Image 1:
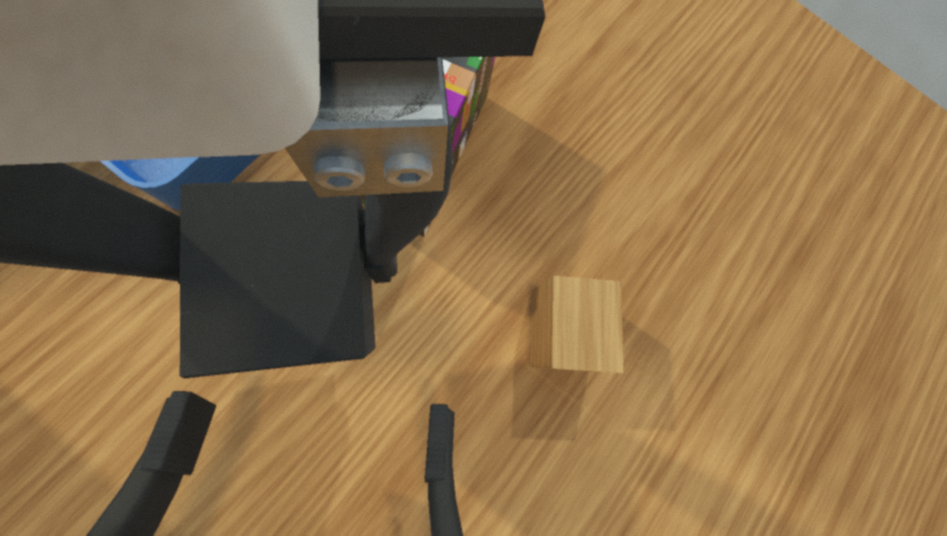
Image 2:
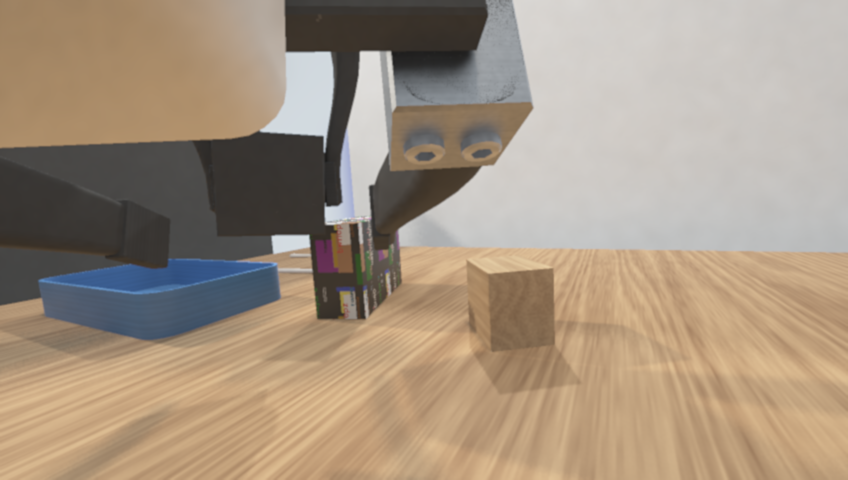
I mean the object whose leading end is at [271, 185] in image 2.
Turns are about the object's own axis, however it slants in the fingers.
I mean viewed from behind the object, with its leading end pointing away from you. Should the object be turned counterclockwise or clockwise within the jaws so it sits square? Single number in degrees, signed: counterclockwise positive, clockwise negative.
-4

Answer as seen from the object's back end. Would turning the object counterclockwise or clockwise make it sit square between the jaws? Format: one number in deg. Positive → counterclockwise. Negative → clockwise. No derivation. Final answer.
-4

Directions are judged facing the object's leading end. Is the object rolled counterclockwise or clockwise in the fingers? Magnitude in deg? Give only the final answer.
Clockwise, 4 degrees

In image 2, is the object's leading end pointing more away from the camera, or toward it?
Toward

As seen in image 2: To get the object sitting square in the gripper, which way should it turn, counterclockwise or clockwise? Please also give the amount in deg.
Counterclockwise, 4 degrees
